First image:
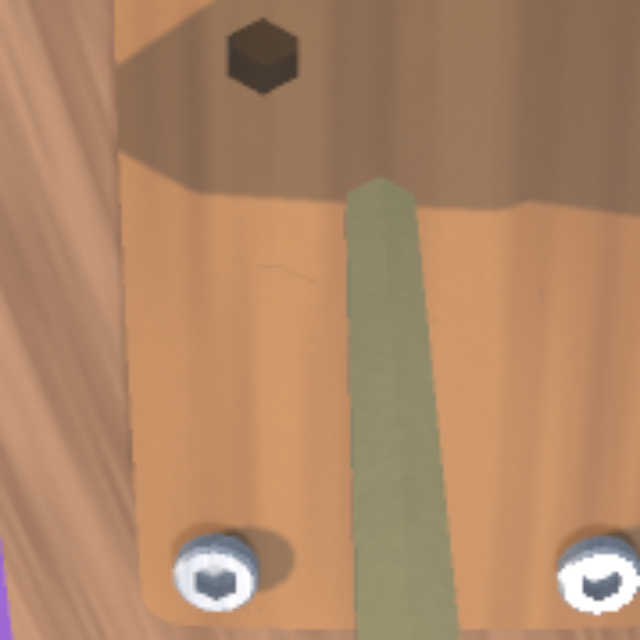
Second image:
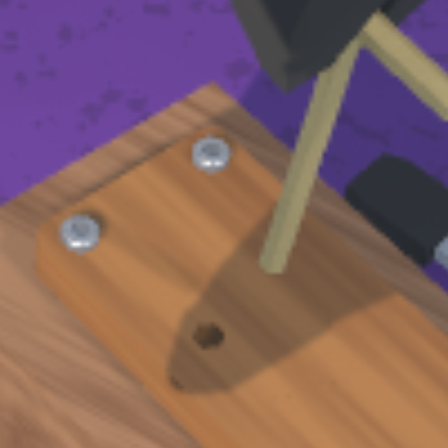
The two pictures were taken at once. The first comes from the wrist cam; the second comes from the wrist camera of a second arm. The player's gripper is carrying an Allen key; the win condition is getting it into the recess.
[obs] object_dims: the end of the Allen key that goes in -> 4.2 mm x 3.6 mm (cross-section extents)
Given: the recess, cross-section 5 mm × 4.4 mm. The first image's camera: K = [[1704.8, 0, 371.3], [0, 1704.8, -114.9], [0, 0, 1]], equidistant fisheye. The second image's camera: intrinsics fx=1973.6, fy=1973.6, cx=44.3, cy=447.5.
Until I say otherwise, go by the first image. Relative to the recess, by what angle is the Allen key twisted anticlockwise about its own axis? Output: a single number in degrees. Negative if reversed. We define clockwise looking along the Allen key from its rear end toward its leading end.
0
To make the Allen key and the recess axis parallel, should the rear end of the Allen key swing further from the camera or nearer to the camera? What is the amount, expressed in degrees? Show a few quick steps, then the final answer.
If it were straight, the Allen key would be seen about 25° from end-on
It's seen about 28° from end-on
Its rear end leans 28 - 25 = 3° further from the camera, so its leading end points nearer to the camera
Answer: nearer, 3 degrees
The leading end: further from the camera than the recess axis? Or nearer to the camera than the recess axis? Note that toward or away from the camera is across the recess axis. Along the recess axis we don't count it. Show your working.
The first image: leading end at [379, 209], recess at [262, 56]
The second image: leading end at [271, 264], recess at [208, 336]
Let g be the gap along the axis, d the offset away from the first image's camera, and s the offset to the right in the first image
s ≈ 7.2 mm
In the first image it looks 7.0 mm out along the axis: 0.35 g + 0.93 d - 0.09 s = 7.0
In the second image it looks 11.8 mm out along the axis: 0.59 g - 0.55 d + 0.59 s = 11.8
Solving: g = 15.2 mm, d = 2.5 mm
Answer: further
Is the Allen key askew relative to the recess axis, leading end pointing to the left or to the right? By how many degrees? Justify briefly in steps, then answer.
Leading end at [379, 209]
30 mm back along its center line: [402, 576]
If it were straight, that would be at [386, 545]
The difference has a component of 19.5 px to the right
At about 26.65 px/mm, that's 19.5 / 26.65 = 0.7 mm
Its rear end leans asin(0.7 / 30) = 1° that way, so its leading end points to the left
Answer: left, 1 degree
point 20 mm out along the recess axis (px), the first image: [239, 193]
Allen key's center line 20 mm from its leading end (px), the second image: [301, 176]
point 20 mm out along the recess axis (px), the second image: [225, 252]
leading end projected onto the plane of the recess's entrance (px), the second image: [257, 326]
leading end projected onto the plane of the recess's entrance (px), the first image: [377, 105]
